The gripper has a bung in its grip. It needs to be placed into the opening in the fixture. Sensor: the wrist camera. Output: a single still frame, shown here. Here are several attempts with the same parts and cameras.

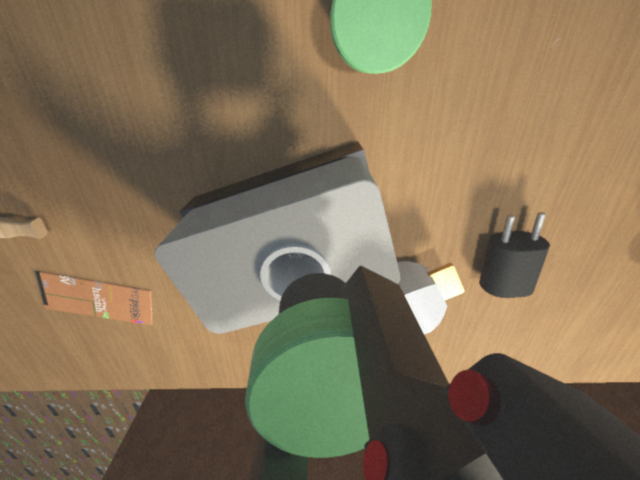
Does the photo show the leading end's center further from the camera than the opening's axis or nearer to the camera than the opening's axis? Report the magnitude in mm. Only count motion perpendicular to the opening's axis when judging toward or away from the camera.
14.5 mm nearer
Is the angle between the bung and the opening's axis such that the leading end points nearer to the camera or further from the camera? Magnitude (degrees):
8.6° further
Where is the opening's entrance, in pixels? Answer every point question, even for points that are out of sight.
(295,277)
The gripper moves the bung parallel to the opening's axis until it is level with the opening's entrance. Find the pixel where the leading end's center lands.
(316,252)
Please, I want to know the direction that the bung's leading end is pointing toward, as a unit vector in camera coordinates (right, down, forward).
[-0.10, -0.36, 0.93]

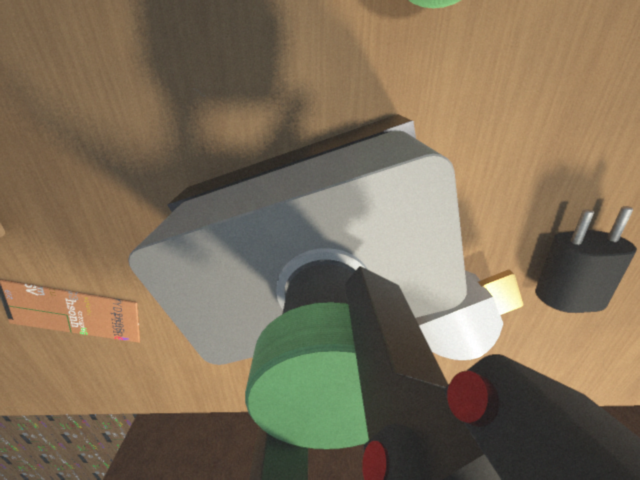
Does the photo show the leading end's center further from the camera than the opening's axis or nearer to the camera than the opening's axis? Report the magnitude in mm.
0.1 mm nearer
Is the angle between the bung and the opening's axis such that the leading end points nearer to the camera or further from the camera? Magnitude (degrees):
0.0°
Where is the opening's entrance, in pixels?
(325,293)
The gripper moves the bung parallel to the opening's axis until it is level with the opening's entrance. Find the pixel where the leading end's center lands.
(324,293)
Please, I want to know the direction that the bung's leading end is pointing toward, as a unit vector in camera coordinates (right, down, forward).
[-0.02, -0.49, 0.87]

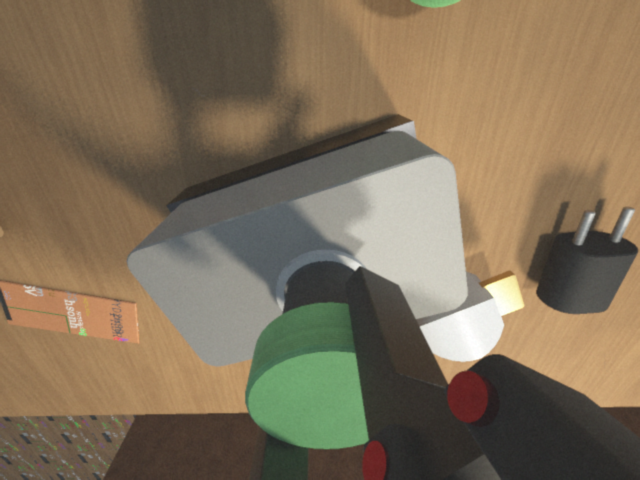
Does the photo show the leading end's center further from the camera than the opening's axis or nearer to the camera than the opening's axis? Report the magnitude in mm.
0.0 mm
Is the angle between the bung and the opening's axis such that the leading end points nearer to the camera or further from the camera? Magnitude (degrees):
0.0°
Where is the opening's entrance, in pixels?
(324,294)
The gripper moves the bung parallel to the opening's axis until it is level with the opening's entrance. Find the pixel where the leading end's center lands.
(324,294)
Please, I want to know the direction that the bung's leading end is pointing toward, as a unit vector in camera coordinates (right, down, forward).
[-0.02, -0.49, 0.87]

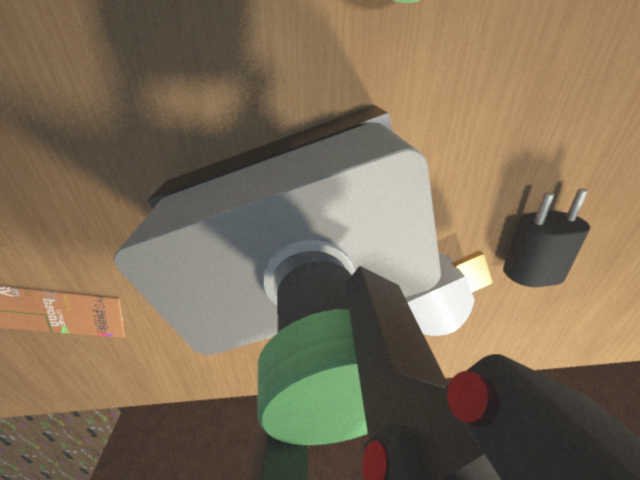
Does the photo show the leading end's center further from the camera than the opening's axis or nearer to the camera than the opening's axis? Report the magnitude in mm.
2.7 mm nearer
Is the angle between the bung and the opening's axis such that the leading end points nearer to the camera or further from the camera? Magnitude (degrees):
3.6° nearer
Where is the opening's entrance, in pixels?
(310,282)
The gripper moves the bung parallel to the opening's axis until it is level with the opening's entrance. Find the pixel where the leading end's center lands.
(314,276)
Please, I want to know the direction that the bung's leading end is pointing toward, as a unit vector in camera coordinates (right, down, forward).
[-0.17, -0.58, 0.80]

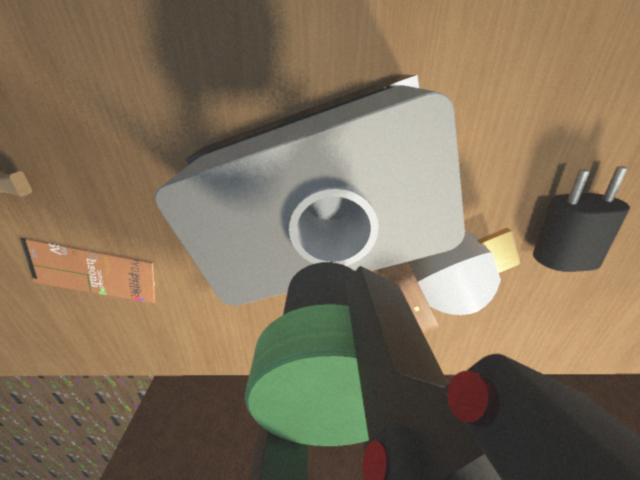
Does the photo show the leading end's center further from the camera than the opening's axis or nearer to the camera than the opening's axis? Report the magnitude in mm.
12.5 mm further
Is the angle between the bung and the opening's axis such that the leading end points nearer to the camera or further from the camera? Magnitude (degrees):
1.2° nearer
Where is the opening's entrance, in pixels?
(333,231)
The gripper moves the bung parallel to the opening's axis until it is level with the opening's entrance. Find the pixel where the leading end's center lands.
(325,259)
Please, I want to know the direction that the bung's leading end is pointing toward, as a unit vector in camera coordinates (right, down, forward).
[0.00, -0.53, 0.85]

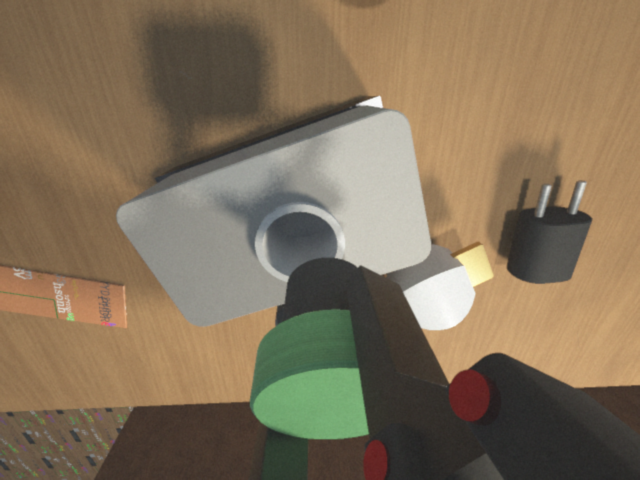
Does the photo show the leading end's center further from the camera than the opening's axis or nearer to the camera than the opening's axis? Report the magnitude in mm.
6.7 mm further
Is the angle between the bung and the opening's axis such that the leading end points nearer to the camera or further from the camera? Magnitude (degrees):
11.3° nearer
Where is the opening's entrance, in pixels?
(300,246)
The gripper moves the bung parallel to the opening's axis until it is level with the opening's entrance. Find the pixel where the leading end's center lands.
(323,261)
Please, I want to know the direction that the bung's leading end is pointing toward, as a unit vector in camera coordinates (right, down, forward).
[-0.03, -0.61, 0.79]

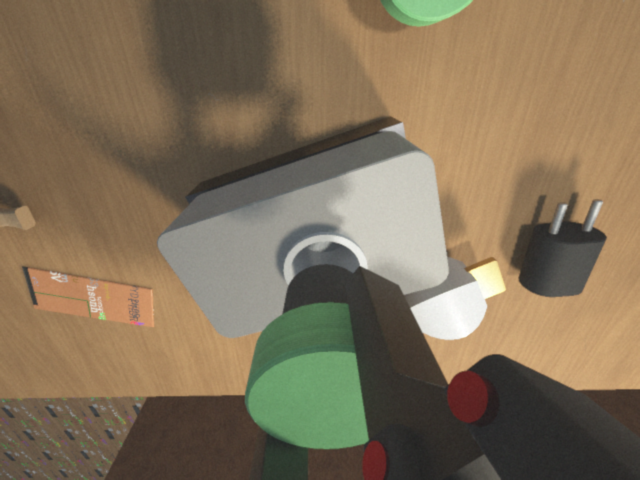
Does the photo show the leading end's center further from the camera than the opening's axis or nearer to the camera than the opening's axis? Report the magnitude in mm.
2.9 mm nearer
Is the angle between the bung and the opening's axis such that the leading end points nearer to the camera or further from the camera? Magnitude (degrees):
0.0°
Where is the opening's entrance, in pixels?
(325,271)
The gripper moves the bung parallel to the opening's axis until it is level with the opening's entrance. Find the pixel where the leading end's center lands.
(323,265)
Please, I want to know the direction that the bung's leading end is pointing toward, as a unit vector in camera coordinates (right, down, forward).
[-0.02, -0.49, 0.87]

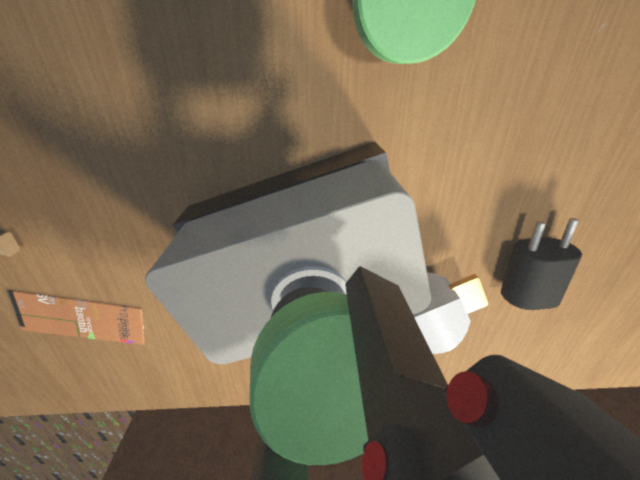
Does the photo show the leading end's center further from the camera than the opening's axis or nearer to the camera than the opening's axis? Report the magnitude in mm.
5.6 mm nearer
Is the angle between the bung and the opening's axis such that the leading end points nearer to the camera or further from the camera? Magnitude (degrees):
22.2° further
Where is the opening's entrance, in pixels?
(312,302)
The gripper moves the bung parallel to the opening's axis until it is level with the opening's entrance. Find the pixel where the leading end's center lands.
(306,292)
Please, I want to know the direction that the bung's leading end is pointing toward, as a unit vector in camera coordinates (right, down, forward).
[-0.22, -0.14, 0.97]
